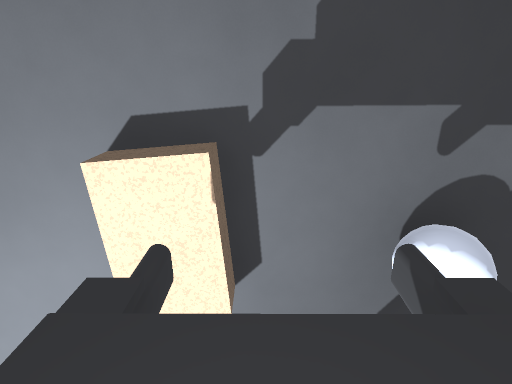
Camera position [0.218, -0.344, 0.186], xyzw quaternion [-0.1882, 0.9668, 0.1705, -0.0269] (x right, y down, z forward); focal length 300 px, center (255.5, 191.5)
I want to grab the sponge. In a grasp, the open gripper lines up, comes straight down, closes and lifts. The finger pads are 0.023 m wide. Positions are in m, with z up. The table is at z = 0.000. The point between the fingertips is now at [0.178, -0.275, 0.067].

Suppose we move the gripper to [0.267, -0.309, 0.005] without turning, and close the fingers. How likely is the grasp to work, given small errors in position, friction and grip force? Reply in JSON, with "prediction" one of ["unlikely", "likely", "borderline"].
{"prediction": "unlikely"}
